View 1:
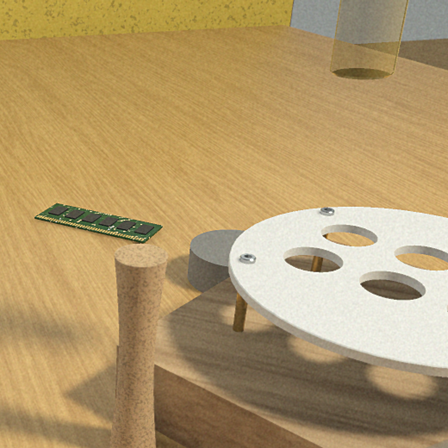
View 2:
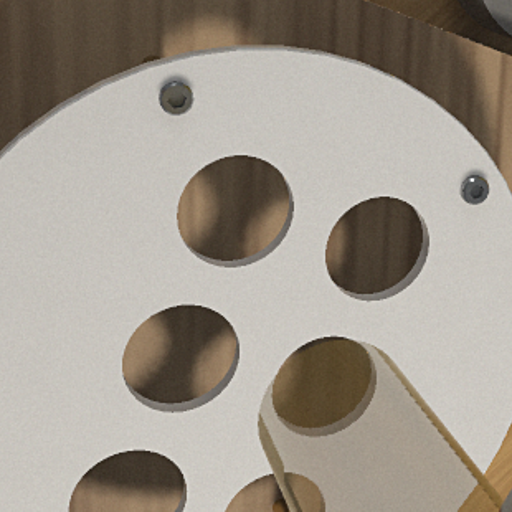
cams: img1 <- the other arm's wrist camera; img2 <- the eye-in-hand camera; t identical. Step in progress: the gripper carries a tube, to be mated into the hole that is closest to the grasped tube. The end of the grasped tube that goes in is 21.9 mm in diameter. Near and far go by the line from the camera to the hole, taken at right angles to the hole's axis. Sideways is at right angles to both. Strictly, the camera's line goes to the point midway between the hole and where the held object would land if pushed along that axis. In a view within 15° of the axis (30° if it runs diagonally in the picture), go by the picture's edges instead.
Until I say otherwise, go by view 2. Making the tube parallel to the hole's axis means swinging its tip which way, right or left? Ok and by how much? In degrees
0°
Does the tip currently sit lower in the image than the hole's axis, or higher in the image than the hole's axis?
Lower
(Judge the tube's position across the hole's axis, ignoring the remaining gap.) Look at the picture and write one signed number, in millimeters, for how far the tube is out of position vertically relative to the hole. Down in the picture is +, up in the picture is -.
+4 mm
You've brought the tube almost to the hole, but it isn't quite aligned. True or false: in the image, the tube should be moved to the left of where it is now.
False
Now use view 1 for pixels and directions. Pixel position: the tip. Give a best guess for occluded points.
[361, 73]
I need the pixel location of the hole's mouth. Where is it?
[312, 259]
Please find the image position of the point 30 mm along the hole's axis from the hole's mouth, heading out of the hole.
[325, 191]
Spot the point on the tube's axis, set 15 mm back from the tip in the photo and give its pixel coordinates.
[368, 28]
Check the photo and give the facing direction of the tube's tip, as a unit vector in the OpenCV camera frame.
[0.03, 0.85, 0.53]
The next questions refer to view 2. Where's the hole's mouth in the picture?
[236, 211]
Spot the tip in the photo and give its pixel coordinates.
[332, 408]
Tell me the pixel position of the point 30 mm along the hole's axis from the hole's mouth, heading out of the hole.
[270, 263]
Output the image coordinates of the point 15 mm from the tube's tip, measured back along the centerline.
[364, 462]
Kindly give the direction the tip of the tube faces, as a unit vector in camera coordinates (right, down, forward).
[-0.36, -0.20, 0.91]
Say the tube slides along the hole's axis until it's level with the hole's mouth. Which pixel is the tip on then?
[226, 232]
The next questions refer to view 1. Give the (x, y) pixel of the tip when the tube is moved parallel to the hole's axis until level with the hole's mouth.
[322, 263]
